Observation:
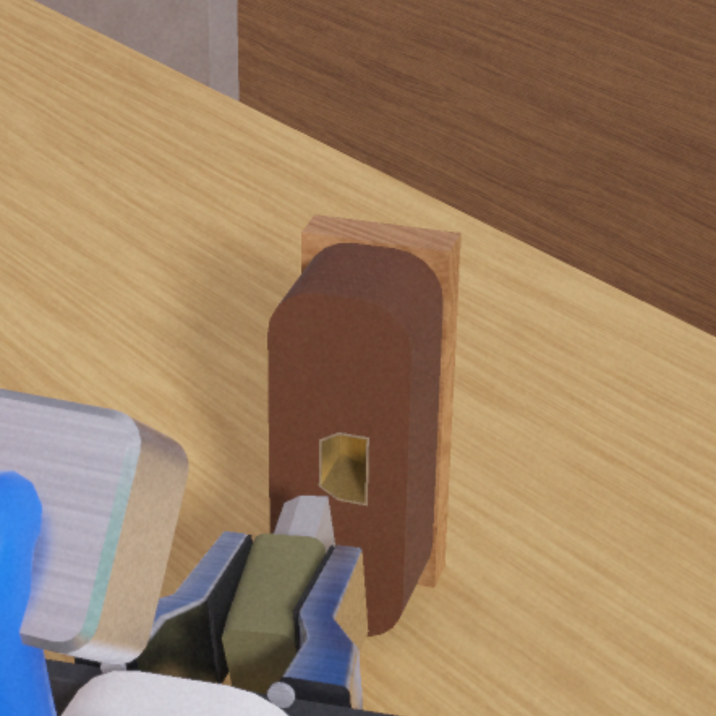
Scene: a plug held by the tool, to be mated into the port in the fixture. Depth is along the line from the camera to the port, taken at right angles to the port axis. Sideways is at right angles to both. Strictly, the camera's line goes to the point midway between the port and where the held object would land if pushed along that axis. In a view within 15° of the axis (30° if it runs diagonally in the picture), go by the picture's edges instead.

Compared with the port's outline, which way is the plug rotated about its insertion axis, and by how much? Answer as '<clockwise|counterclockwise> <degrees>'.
counterclockwise 4.8
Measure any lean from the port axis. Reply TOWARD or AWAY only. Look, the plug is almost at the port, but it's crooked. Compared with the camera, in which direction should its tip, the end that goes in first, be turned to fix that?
AWAY
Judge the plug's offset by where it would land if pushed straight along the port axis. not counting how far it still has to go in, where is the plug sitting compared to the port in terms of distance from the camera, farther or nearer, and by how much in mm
nearer, 3.9 mm
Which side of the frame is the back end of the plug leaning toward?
Right
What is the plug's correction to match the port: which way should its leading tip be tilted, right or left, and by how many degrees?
Right, 9.0 degrees
